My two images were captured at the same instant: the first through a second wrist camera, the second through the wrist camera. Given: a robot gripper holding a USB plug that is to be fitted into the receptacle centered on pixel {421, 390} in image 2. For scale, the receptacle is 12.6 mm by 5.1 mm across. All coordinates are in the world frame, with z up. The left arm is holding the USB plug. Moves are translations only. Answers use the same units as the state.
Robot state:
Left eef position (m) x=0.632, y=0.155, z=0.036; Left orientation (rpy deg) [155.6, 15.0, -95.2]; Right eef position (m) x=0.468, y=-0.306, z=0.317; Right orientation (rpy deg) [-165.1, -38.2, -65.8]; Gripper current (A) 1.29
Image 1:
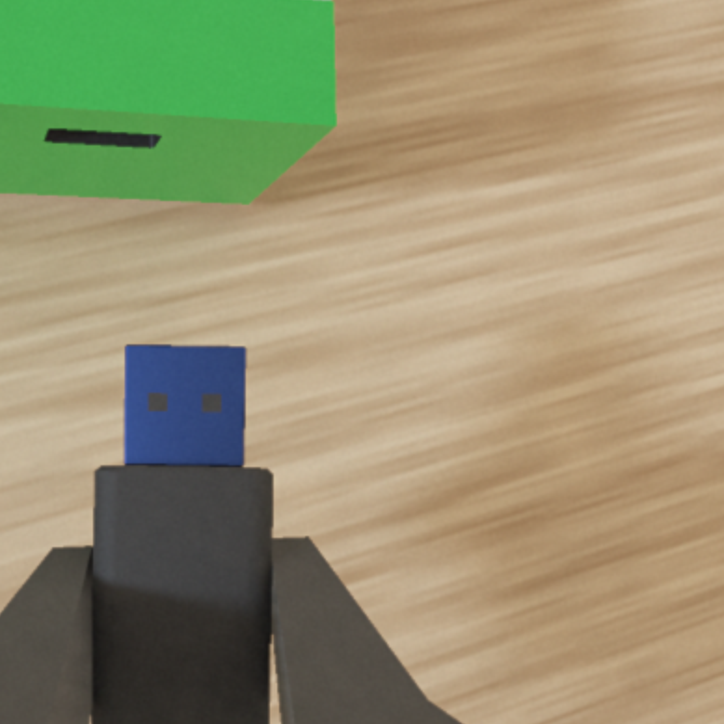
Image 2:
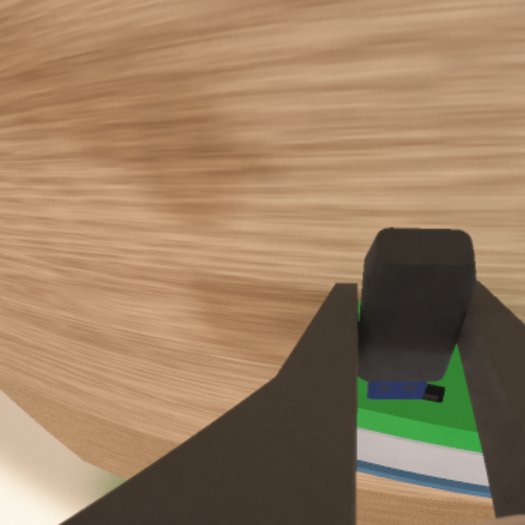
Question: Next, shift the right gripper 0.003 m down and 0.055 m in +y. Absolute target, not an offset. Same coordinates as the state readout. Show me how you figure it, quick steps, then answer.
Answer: Now at x=0.468, y=-0.306, z=0.317
Move by x=0.000, y=0.055, z=-0.003
x: 0.468 + 0.000 = 0.468
y: -0.306 + 0.055 = -0.251
z: 0.317 - 0.003 = 0.314
Answer: x=0.468, y=-0.251, z=0.314
